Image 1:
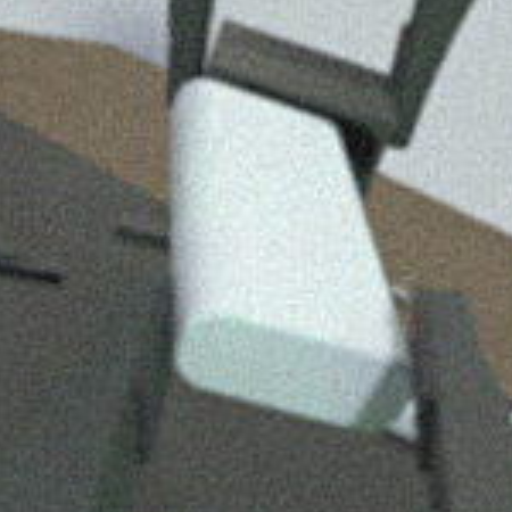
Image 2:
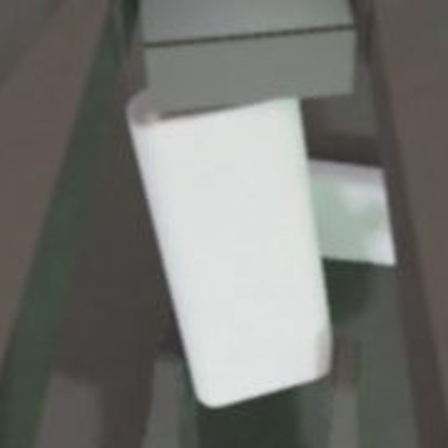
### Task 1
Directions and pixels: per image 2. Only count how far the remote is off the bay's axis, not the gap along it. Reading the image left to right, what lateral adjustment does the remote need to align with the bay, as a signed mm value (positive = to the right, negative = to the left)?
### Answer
+7 mm
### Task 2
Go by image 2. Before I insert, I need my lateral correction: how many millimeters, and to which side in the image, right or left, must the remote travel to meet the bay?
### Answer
7 mm, right
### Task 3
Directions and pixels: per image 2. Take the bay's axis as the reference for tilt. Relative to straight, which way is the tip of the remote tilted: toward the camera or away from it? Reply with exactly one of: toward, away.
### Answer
away
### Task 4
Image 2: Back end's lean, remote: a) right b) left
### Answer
a
